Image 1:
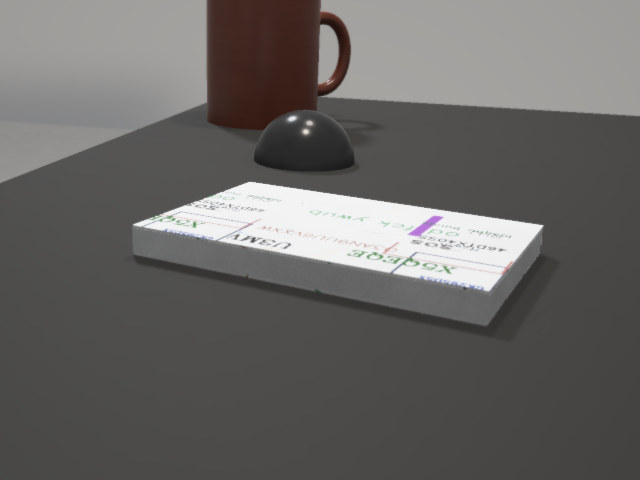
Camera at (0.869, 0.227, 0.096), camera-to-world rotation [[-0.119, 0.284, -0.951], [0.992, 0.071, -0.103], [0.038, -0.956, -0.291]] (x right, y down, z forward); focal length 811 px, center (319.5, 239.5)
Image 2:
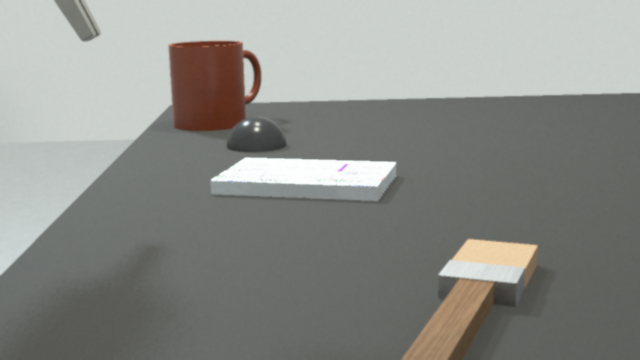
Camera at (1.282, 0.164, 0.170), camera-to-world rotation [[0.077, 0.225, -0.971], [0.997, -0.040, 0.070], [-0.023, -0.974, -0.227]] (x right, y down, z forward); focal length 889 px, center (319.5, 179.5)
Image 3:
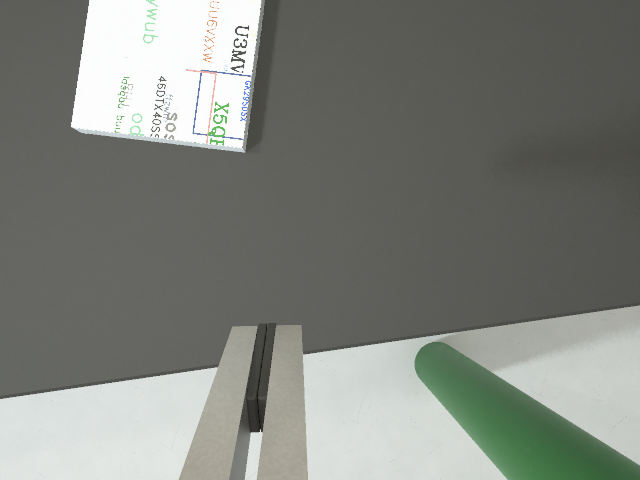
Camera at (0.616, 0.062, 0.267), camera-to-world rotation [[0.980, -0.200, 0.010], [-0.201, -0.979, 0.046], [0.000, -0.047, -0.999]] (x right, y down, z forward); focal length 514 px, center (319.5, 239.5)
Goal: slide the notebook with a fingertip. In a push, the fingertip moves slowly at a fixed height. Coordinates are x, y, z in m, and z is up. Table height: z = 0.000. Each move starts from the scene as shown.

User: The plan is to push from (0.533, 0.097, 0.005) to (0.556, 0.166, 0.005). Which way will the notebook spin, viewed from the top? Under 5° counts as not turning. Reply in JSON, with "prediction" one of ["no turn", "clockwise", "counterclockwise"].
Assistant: {"prediction": "no turn"}

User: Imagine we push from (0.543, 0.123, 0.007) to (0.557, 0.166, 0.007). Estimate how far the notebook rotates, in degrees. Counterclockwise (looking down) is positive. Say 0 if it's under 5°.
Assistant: 0
